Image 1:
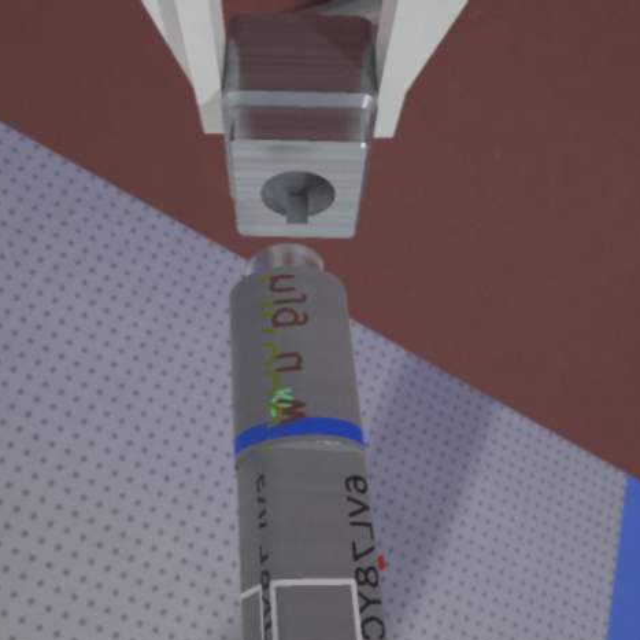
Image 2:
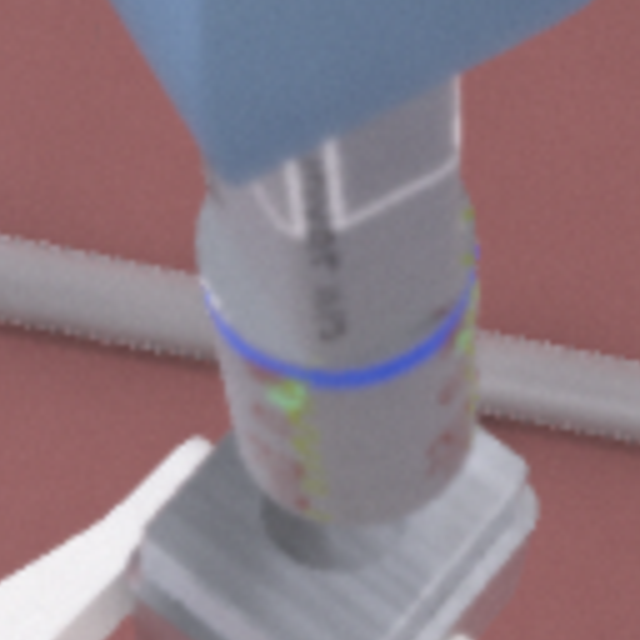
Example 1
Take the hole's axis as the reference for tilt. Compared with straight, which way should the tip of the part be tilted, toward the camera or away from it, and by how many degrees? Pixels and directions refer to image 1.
Toward the camera, 2°
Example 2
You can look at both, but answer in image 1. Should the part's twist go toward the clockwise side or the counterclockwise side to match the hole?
counterclockwise
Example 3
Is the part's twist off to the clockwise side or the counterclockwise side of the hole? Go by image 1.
clockwise
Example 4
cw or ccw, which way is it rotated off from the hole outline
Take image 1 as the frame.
cw
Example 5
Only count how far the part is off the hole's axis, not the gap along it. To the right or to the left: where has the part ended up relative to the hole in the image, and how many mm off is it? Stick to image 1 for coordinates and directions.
To the left, 1.7 mm
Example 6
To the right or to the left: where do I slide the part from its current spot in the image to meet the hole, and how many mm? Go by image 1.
To the right, 1.7 mm
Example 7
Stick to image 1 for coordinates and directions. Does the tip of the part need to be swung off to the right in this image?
Yes.
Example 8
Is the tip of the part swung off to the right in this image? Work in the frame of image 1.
No.
